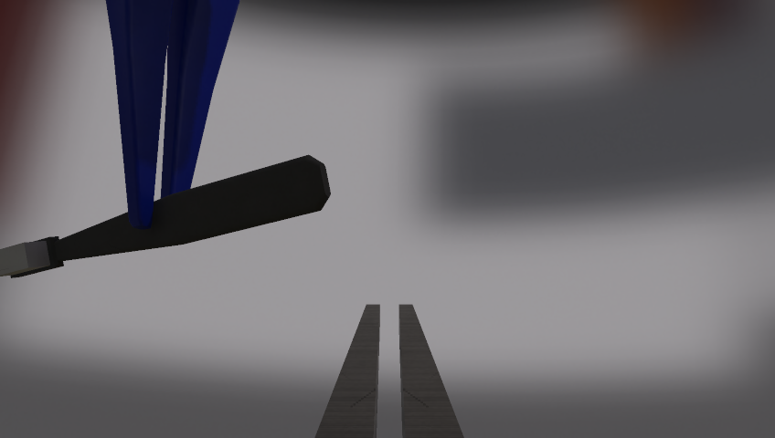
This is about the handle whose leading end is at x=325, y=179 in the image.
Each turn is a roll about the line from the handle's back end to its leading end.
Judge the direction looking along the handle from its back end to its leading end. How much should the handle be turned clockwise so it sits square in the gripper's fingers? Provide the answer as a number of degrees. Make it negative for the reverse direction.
-16
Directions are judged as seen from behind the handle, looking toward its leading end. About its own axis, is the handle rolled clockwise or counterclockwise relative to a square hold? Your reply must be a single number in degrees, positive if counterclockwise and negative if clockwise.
-16
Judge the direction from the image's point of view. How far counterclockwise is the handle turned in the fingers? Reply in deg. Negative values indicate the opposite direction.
16
